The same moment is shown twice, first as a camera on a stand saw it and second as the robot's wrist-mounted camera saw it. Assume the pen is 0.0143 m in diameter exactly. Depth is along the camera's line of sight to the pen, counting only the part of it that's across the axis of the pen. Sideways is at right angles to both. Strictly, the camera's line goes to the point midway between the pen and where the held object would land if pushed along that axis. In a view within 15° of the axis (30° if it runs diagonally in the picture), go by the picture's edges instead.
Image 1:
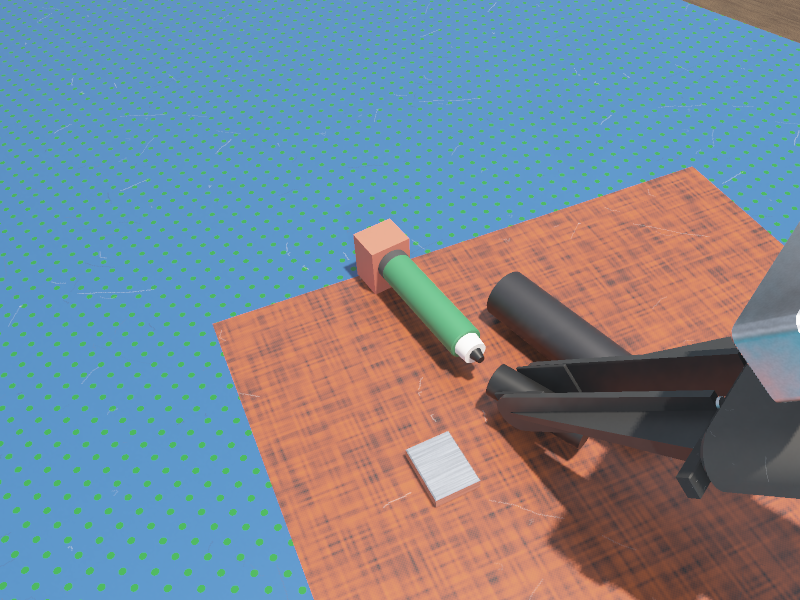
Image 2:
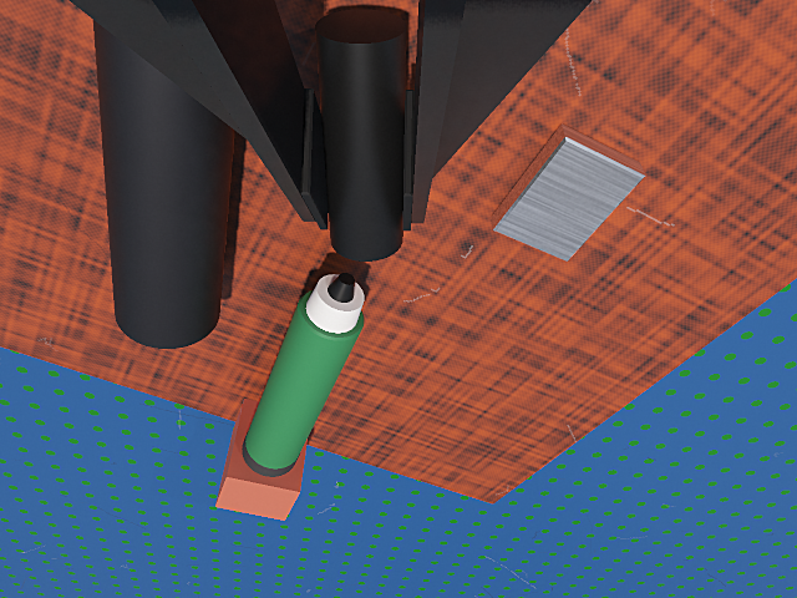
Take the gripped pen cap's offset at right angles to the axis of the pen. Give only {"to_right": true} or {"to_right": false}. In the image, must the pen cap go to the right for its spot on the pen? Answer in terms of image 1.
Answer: {"to_right": true}
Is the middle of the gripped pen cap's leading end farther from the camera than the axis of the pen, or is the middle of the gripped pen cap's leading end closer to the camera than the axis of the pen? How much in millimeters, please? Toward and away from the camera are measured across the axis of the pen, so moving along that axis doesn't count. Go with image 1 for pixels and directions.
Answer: farther, 0.6 mm
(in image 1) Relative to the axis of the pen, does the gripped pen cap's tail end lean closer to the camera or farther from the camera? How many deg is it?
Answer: farther, 11.7 degrees
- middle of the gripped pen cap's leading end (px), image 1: (495, 379)
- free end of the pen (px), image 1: (481, 360)
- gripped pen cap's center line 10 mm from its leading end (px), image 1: (512, 389)
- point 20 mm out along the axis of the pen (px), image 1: (505, 386)
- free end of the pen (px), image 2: (346, 278)
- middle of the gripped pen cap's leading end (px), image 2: (366, 239)
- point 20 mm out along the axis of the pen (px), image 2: (372, 220)
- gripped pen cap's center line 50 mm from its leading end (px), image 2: (361, 32)
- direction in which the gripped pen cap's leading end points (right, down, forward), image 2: [-0.01, 0.74, 0.67]
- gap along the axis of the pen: 13.2 mm
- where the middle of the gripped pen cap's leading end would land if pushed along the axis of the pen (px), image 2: (350, 276)
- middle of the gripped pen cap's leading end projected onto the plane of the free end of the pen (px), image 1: (479, 362)
